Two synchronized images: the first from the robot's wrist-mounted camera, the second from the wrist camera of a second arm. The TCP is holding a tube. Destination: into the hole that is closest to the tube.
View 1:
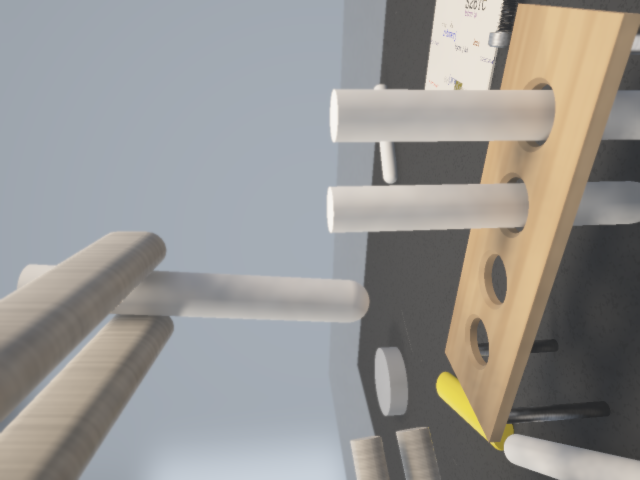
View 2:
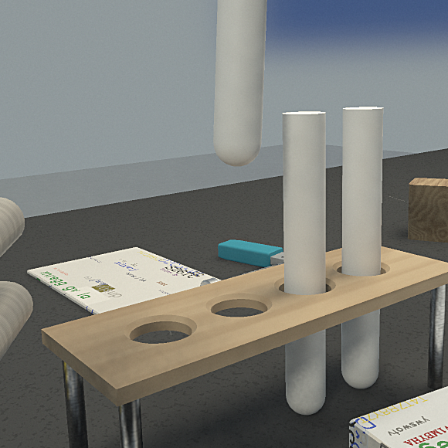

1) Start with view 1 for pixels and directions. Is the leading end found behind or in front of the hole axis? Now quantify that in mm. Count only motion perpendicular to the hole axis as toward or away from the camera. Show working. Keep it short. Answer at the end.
View 1: leading end at (368, 302), hole at (491, 279)
View 2: leading end at (236, 166), hole at (238, 304)
Let g be the gap along the axis, d the offset away from view 1's camera, and s the offset downward in view 1
s ≈ 5.3 mm
In view 1 it looks 35.7 mm out along the axis: 0.9 g + 0.44 d - 0.01 s = 35.7
In view 2 it looks 0.3 mm across the axis (right is positive): -0.96 d - 0.27 s = 0.3
Solving: g = 40.6 mm, d = -1.8 mm
Answer: in front, 1.8 mm
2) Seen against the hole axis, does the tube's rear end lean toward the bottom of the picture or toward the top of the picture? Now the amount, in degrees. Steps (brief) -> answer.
Leading end at (368, 302)
50 mm back along its center line: (199, 294)
If it were straight, that would be at (200, 309)
The difference has a component of 15.0 px toward the top of the picture
At about 3.46 px/mm, that's 15.0 / 3.46 = 4.3 mm
Its rear end leans asin(4.3 / 50) = 5° that way, so its leading end points toward the bottom of the picture
Answer: up, 5°
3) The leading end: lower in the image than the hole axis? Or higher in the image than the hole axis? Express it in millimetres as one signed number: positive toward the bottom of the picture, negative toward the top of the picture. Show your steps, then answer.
Leading end at (368, 302), hole at (491, 279)
Gap along the axis ≈ 40.8 mm
Pushed straight in, it lands at (496, 296)
Its miss has a component of 16.9 px toward the bottom of the picture
Scale that way ≈ 3.19 px/mm
Offset = 16.9 / 3.19 = 5.3 mm
Answer: +5.3
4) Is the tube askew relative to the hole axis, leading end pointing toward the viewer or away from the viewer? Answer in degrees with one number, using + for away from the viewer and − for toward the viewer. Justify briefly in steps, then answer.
If it were straight, the tube would be seen about 78° from end-on
It's seen about 76° from end-on
Its rear end leans 78 - 76 = 2° toward the viewer, so its leading end points away from the viewer
Answer: +2
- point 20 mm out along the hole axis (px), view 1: (431, 282)
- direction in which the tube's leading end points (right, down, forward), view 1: [0.99, 0.06, 0.13]
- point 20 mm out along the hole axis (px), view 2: (237, 236)
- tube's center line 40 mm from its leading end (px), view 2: (241, 11)
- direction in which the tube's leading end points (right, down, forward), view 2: [-0.03, 0.99, 0.12]
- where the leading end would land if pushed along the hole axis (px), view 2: (240, 311)
